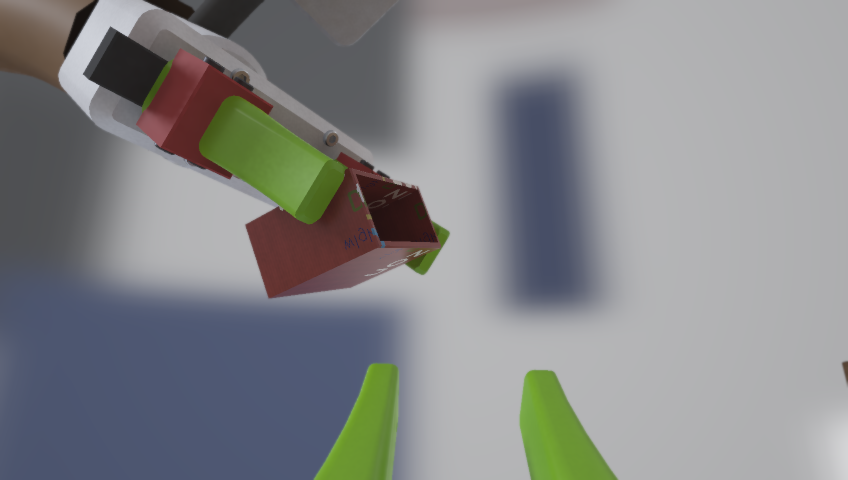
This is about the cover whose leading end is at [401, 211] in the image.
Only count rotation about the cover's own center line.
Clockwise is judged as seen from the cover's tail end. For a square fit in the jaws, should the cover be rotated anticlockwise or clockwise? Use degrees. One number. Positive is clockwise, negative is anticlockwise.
-19

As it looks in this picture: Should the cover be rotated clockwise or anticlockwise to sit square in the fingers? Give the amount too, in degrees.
19° clockwise

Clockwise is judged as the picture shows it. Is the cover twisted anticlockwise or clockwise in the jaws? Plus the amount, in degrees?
19° anticlockwise
